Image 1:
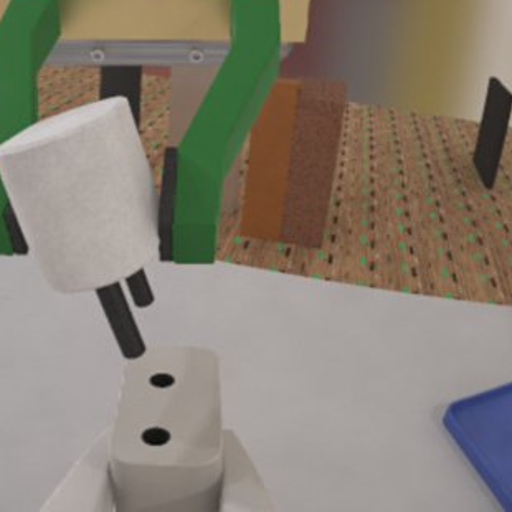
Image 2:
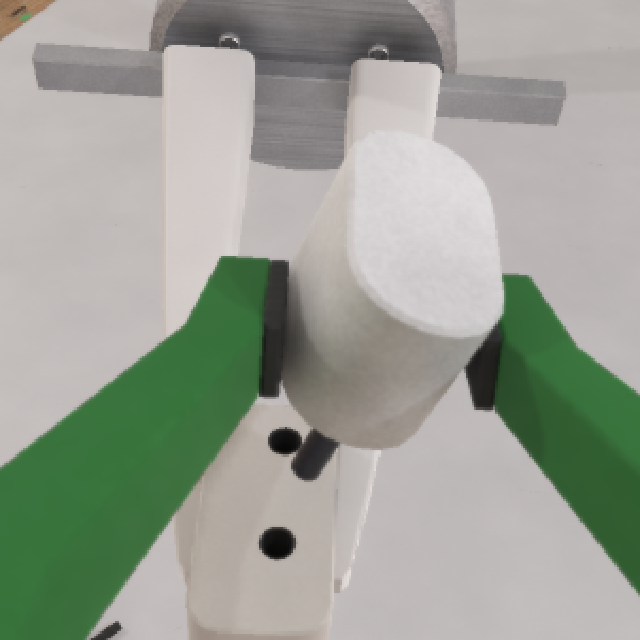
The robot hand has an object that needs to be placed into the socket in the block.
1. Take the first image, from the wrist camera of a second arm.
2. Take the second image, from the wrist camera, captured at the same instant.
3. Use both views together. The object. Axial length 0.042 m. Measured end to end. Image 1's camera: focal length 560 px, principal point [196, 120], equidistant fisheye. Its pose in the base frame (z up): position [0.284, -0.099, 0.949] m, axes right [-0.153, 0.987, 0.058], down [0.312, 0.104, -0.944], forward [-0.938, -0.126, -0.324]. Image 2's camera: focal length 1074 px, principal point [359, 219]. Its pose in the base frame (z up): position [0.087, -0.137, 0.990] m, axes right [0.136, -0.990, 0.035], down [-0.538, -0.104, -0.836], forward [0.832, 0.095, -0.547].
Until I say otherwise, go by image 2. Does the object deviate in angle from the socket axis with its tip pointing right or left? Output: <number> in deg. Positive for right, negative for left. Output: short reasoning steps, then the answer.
Tip at [307, 415]
30 mm back along its center line: [388, 283]
If it were straight, that would be at [318, 271]
The difference has a component of 70.5 px right
At about 7.68 px/mm, that's 70.5 / 7.68 = 9.2 mm
Its tail end leans asin(9.2 / 30) = 18° that way, so its tip points left
Final answer: -18
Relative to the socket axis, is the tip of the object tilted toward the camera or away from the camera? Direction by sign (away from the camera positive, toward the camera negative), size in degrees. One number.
0
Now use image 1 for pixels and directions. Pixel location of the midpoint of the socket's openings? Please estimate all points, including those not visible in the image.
[159, 406]
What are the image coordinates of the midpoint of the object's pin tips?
[140, 326]
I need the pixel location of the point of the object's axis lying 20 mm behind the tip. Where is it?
[104, 234]
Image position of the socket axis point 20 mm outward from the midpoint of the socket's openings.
[157, 327]
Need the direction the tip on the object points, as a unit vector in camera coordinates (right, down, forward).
[0.29, 0.94, 0.16]
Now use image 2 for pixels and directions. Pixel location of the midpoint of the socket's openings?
[281, 489]
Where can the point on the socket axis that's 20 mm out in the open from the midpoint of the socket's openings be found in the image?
[285, 412]
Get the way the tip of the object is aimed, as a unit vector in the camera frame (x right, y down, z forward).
[-0.38, 0.68, 0.62]
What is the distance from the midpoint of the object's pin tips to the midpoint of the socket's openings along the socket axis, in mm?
19.8
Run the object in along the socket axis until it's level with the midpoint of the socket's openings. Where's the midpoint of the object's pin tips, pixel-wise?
[301, 492]
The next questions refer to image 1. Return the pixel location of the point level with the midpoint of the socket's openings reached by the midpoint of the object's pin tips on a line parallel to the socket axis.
[143, 405]
